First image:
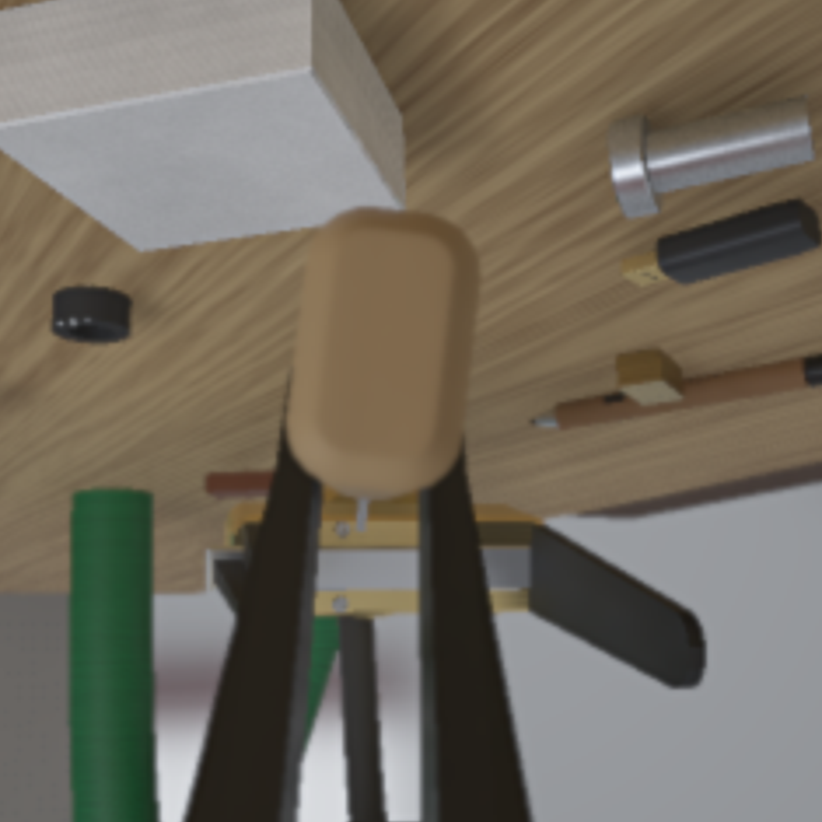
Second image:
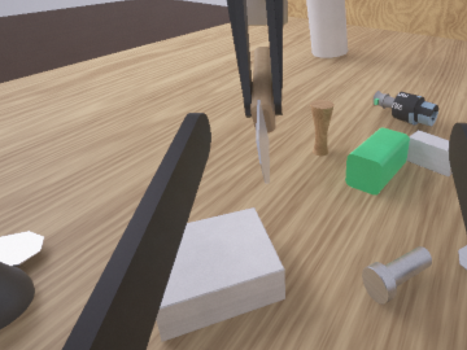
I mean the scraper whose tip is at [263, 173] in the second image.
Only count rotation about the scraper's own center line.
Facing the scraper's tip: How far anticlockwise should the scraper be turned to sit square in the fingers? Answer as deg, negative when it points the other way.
-5
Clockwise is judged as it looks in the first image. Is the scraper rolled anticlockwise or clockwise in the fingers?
clockwise
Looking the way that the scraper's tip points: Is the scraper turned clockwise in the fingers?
yes
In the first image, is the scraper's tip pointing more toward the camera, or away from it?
away
